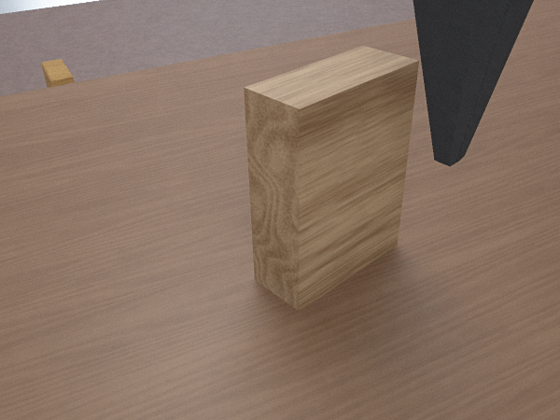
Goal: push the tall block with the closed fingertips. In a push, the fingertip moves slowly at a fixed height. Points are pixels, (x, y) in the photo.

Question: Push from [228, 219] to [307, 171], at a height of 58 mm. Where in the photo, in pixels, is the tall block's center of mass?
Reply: [331, 177]

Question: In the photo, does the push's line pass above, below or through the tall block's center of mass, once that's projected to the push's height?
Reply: Through it

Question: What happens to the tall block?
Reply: It slides along with almost no turn.
